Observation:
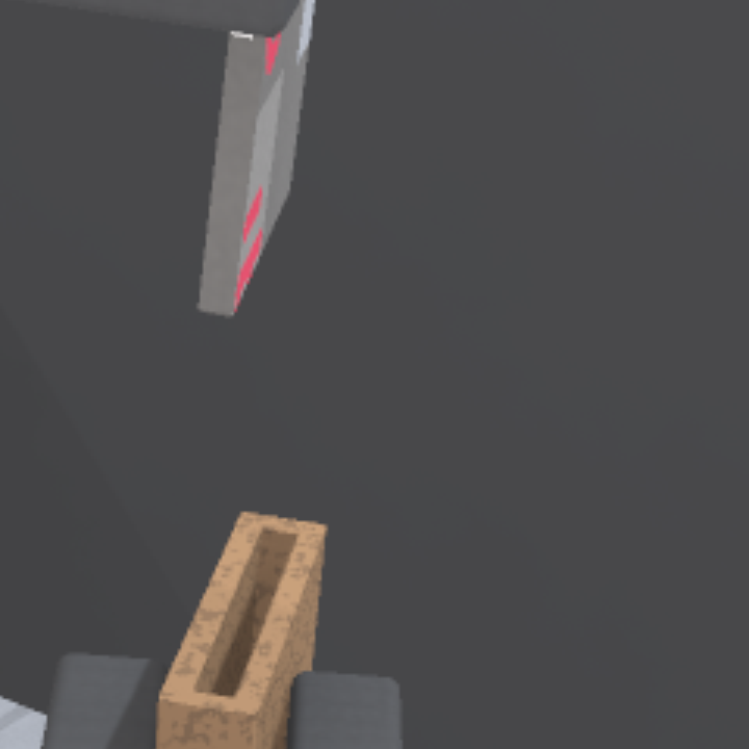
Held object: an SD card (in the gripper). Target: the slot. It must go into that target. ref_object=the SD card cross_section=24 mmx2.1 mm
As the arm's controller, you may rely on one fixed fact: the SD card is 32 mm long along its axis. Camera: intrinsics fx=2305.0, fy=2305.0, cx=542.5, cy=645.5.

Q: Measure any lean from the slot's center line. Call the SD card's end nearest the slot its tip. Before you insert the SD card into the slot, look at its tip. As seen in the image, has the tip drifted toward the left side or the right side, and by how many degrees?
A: The left side, 2 degrees

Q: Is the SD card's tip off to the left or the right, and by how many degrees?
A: The left, 2°

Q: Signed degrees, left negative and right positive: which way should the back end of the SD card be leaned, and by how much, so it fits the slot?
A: -2°

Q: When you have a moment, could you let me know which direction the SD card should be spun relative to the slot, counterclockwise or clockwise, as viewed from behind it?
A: Clockwise

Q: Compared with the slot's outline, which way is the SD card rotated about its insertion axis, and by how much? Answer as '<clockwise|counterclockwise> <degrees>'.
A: counterclockwise 2

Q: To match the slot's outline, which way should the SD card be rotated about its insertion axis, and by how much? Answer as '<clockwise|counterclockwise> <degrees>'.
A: clockwise 2

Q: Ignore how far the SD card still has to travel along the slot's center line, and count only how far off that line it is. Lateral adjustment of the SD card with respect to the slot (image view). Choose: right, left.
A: Right

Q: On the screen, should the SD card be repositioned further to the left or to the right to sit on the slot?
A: It should be repositioned further to the right.

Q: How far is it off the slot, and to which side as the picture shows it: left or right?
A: 2.1 mm to the left
